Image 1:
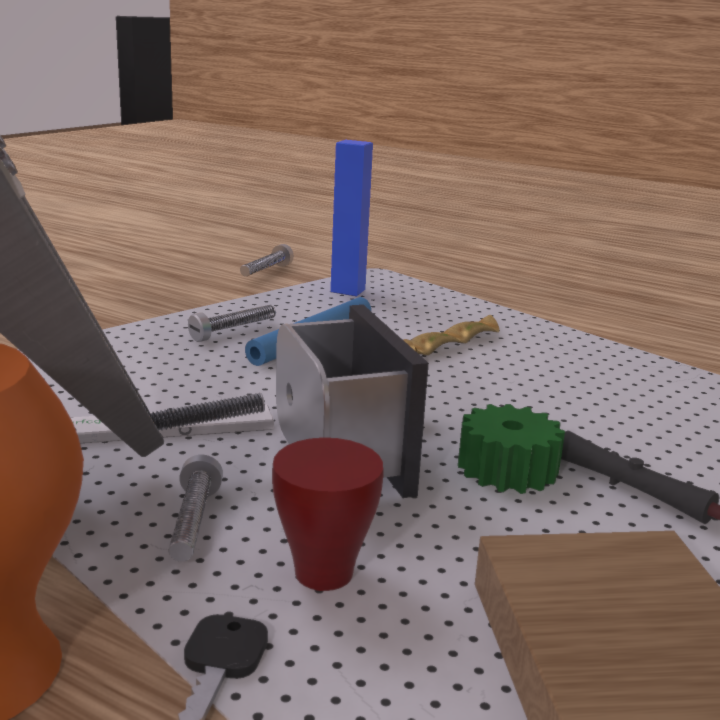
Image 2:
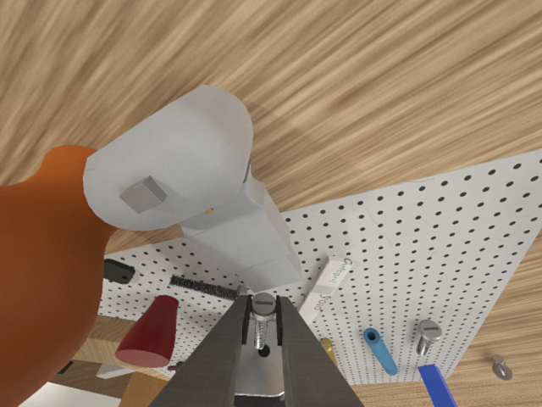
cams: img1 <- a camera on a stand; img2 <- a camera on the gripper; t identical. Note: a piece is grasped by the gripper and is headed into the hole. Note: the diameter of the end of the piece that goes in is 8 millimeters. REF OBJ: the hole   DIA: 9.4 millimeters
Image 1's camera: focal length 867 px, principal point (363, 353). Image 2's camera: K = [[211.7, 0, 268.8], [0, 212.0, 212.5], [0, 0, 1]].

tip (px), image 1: (262, 402)
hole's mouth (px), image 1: (289, 394)
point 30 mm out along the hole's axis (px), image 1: (213, 402)
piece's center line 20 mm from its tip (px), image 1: (211, 411)
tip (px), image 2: (259, 343)
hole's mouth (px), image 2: (264, 350)
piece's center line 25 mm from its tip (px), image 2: (261, 325)
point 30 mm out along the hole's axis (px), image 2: (268, 333)
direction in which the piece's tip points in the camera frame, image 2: [-0.08, 0.82, 0.57]
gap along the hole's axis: 12 mm
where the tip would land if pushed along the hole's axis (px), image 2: (258, 350)
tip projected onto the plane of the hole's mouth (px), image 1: (292, 399)

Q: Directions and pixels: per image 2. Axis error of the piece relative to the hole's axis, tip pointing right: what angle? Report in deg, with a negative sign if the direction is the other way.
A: 2

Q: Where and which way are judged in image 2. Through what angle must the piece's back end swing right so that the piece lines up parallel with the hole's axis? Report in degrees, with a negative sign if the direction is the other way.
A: 2

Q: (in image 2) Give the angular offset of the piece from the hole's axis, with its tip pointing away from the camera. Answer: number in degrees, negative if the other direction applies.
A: -3

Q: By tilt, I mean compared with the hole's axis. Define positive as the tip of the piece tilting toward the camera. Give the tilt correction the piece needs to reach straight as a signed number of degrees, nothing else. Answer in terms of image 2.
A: -3

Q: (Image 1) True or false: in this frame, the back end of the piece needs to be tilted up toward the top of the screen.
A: True

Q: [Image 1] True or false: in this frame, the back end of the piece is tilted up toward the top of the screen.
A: False

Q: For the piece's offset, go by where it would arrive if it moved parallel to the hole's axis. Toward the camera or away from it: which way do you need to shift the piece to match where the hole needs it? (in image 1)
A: Away

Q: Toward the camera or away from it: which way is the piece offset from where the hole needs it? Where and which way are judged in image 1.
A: Toward
